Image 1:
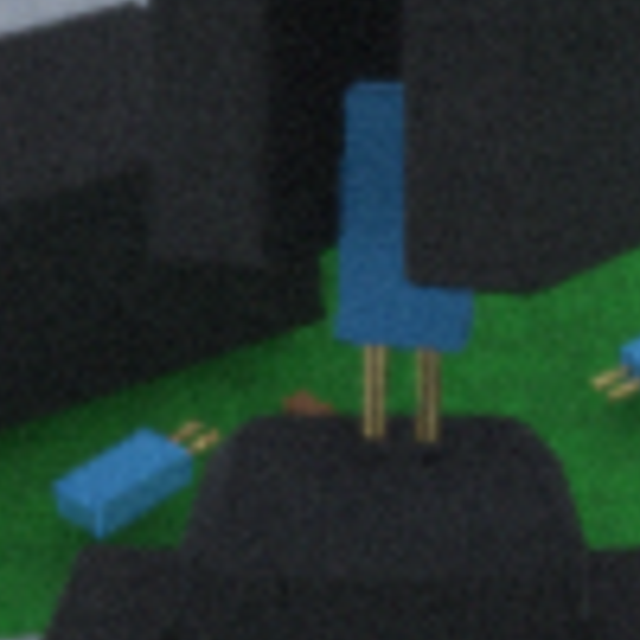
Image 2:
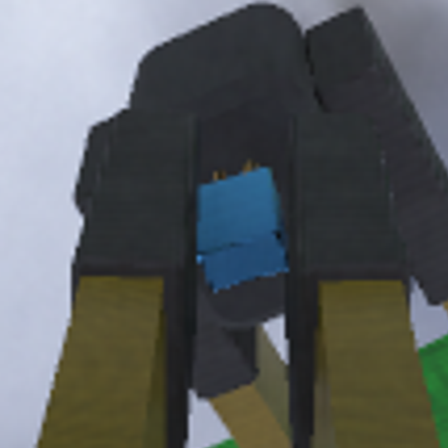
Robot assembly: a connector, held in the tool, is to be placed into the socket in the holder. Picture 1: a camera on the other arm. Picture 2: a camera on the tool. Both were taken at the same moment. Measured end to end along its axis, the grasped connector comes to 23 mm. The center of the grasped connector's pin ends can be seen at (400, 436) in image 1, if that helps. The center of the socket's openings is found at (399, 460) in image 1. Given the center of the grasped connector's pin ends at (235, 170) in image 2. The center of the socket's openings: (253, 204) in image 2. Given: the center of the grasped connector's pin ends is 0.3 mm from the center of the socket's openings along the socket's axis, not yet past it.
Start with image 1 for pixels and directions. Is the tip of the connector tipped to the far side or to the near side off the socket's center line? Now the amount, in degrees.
1° to the far side
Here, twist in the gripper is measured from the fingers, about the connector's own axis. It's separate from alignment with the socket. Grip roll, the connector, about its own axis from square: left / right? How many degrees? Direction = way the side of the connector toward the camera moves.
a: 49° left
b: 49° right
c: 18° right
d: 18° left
c
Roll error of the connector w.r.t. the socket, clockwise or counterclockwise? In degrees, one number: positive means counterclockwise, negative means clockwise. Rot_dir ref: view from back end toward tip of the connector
-9
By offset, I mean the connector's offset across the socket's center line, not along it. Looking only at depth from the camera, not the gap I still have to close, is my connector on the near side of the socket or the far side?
It's on the far side.
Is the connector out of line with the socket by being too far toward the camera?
No
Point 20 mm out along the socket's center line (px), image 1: (399, 141)
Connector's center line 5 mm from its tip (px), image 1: (403, 361)
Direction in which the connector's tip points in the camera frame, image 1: [-0.04, 1.00, -0.02]
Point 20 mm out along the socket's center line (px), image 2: (254, 286)
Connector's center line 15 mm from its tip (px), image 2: (241, 228)
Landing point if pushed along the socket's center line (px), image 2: (235, 169)
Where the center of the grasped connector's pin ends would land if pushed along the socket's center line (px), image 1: (400, 440)
